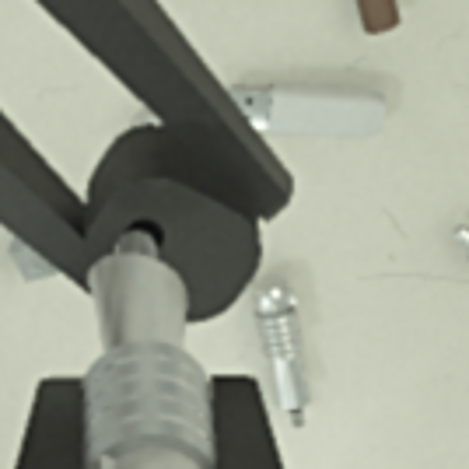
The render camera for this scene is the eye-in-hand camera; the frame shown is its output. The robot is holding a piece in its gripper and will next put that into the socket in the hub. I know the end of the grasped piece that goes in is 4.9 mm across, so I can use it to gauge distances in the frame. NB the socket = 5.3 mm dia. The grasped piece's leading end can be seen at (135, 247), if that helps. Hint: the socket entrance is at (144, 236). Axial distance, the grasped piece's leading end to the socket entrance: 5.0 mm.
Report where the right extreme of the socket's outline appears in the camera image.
(164, 236)

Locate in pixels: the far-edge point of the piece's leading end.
(135, 264)

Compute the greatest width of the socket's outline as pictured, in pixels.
41

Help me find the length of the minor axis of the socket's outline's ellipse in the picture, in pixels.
35

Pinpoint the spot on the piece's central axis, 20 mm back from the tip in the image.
(141, 336)

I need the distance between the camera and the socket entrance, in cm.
19.8 cm

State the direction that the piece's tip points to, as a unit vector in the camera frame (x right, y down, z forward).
[0.00, -0.55, 0.83]

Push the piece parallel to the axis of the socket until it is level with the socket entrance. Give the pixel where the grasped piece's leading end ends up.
(135, 227)

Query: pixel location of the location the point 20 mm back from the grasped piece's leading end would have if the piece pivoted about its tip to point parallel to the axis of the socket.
(135, 335)

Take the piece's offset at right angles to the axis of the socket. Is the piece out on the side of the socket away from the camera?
No

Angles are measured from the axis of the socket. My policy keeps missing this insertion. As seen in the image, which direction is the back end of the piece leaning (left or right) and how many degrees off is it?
Right, 2 degrees

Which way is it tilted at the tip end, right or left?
left

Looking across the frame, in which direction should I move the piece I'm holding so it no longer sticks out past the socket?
To the right.

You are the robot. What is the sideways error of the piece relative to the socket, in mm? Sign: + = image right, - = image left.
-1.1 mm
